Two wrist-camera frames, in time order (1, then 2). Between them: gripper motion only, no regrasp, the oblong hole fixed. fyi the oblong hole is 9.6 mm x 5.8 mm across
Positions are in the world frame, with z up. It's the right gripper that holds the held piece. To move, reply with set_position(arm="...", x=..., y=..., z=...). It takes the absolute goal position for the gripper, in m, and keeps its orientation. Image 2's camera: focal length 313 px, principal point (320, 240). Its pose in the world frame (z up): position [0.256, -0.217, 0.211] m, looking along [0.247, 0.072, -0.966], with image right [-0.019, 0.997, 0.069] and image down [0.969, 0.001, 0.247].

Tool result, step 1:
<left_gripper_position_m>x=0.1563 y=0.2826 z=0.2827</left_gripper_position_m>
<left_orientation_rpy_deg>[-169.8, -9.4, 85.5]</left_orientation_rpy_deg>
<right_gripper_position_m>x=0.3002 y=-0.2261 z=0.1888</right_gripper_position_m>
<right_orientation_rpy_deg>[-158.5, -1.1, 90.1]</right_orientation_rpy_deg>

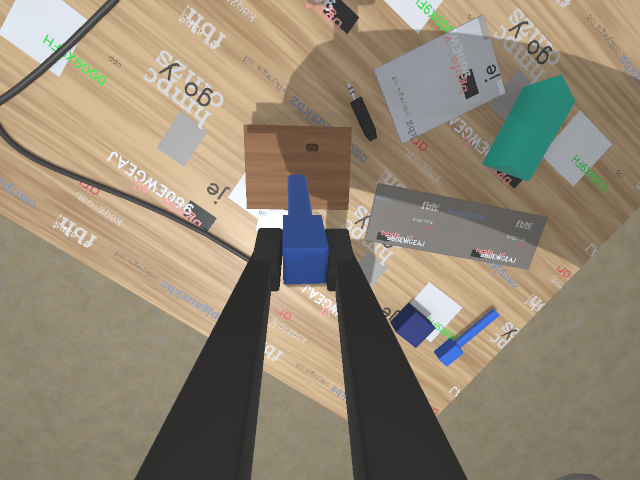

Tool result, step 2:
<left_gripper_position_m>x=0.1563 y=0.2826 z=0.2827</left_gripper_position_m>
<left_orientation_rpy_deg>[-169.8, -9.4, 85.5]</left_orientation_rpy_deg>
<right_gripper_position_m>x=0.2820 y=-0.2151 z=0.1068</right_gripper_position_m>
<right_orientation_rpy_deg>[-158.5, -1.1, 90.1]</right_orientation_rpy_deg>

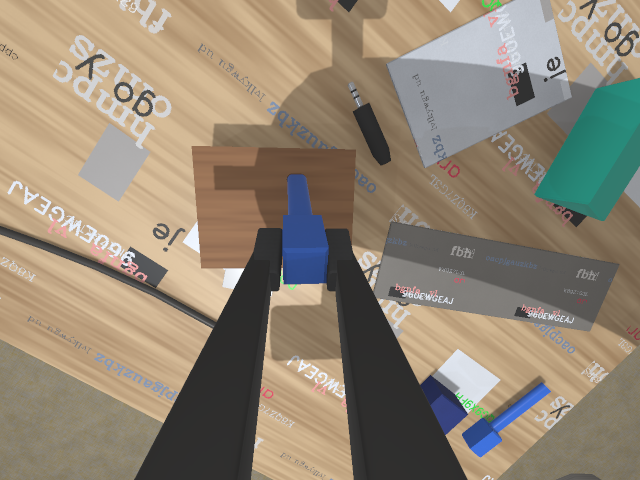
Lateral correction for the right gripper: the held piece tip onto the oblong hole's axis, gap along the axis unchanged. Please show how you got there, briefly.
Now at x=0.2820 y=-0.2151 z=0.1068
Move by x=0.0000 y=-0.0002 z=0.0000
x: 0.2820 + 0.0000 = 0.2820
y: -0.2151 - 0.0002 = -0.2153
z: 0.1068 + 0.0000 = 0.1068
Final answer: set_position(arm="right", x=0.2820, y=-0.2153, z=0.1068)
